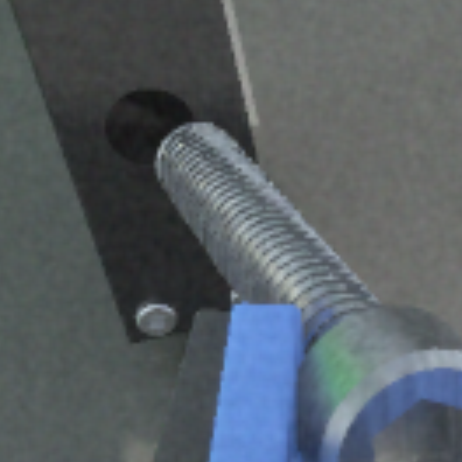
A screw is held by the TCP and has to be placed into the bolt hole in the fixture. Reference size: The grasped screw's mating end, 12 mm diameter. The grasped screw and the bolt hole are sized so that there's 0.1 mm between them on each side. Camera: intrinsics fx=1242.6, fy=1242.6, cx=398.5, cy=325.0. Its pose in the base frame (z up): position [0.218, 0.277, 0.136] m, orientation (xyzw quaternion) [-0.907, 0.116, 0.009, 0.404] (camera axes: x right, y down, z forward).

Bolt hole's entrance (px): (150, 127)
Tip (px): (196, 161)
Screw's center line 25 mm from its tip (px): (246, 225)
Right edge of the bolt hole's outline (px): (194, 123)
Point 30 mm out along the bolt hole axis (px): (164, 259)
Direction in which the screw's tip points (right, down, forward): [-0.38, -0.42, 0.82]
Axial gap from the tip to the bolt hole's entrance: 1.7 mm
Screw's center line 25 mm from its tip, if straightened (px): (212, 270)
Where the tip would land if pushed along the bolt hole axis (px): (195, 154)
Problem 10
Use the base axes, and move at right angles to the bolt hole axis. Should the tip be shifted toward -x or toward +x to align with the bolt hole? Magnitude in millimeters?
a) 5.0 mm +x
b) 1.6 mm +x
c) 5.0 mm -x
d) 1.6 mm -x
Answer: c
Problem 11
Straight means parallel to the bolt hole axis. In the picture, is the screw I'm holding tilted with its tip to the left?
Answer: Yes
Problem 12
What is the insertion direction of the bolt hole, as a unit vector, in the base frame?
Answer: [0.00, 1.00, 0.00]
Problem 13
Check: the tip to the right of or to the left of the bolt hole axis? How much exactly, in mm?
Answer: 5.6 mm right
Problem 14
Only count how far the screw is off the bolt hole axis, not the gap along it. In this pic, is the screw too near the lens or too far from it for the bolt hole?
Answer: Too far
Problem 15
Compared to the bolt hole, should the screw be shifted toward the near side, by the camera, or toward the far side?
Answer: Toward the near side, 5.1 mm.
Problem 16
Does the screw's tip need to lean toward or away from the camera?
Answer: It needs to lean toward the camera.
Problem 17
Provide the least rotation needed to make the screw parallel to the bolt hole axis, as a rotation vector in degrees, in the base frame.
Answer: [12, 0, -13]
